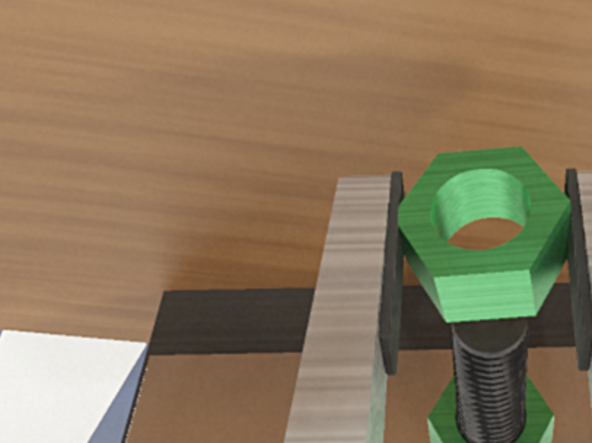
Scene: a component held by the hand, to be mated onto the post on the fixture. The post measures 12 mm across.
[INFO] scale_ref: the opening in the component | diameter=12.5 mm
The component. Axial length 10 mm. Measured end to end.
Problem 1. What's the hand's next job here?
Swing the component's rear end 6.0° right, pivoting on its leading end. Move the component 2 mm away from the camera. Then slide it straight on.
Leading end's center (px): (489, 255)
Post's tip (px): (489, 319)
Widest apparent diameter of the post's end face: 77 px
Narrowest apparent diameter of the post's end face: 67 px
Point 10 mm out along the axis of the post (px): (489, 282)
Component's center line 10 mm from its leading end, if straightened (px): (489, 208)
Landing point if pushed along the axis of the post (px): (490, 333)
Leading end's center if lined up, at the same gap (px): (488, 240)
